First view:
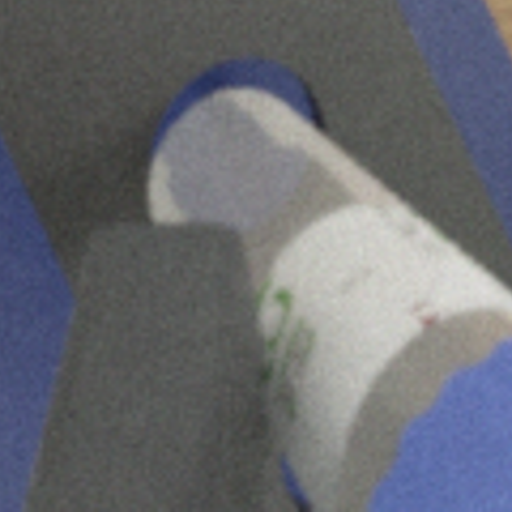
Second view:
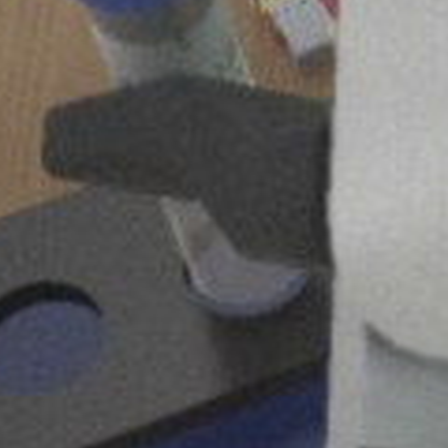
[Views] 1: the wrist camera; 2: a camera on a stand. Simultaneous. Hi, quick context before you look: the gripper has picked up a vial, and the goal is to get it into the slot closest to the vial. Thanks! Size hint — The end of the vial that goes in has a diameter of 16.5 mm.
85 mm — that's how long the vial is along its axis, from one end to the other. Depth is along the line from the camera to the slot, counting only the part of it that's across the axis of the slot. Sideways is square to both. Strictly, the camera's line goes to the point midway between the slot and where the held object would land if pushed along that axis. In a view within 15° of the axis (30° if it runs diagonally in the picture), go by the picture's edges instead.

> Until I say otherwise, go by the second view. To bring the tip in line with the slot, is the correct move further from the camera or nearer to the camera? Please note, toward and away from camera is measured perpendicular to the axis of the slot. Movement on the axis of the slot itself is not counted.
further
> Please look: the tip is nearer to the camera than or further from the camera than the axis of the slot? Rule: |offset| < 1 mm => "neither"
nearer
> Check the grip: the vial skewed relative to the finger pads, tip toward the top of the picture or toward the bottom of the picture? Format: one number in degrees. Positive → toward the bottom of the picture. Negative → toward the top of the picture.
21.8
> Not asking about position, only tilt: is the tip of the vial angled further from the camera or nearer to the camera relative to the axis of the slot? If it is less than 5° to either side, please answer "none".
none
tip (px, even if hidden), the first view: (230, 175)
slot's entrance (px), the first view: (241, 155)
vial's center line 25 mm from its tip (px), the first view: (297, 256)
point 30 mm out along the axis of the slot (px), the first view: (324, 247)
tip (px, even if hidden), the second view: (248, 258)
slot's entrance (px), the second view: (248, 259)
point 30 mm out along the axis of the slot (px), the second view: (205, 140)
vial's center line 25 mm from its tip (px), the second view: (212, 160)
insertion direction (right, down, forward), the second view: [0.03, 0.51, 0.86]
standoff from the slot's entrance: 0.0032 m
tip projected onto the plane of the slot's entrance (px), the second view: (252, 270)
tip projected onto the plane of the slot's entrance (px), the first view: (223, 167)
